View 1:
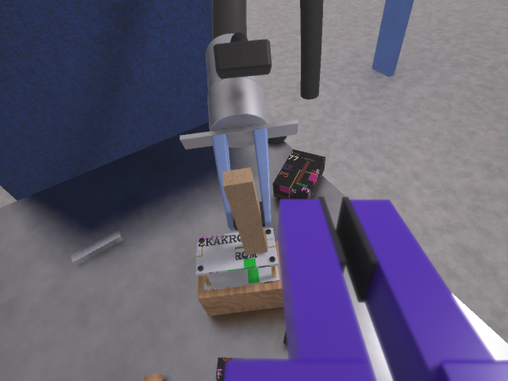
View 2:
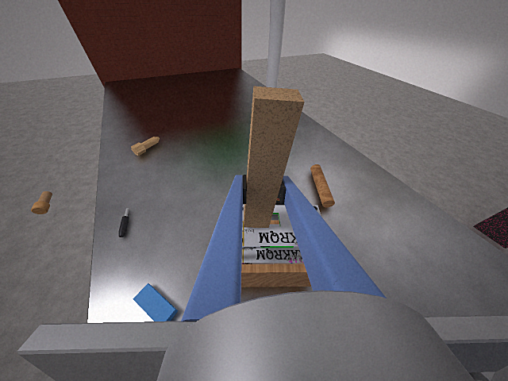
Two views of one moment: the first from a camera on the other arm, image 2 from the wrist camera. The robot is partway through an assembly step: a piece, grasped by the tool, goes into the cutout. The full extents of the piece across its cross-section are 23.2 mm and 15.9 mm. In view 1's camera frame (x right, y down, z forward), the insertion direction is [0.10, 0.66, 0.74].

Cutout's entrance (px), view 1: (246, 252)
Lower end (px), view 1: (256, 247)
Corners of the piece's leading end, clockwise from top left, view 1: (245, 242), (266, 239), (267, 252), (246, 255)
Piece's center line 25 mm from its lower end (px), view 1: (253, 234)
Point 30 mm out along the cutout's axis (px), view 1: (242, 237)
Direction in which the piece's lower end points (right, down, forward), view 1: [0.14, 0.64, 0.75]
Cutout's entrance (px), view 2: (267, 219)
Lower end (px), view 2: (255, 220)
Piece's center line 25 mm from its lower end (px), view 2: (258, 204)
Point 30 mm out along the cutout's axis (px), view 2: (271, 200)
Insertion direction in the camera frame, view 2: [-0.04, 0.66, 0.75]
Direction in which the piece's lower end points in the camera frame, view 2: [-0.07, 0.67, 0.74]
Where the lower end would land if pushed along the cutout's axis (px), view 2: (255, 222)
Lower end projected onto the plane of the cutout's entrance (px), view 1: (256, 248)

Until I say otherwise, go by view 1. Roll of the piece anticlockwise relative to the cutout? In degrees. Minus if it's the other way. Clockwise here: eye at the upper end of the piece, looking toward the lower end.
0.0

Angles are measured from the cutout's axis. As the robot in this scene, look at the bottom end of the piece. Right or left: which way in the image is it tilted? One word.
right

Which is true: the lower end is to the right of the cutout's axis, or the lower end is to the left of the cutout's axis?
Right
